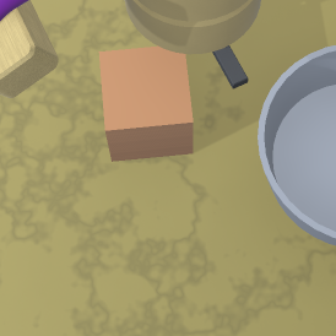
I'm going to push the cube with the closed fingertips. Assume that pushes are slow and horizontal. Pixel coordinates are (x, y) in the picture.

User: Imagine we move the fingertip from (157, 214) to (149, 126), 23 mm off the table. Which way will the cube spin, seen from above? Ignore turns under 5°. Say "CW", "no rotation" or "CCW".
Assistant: no rotation
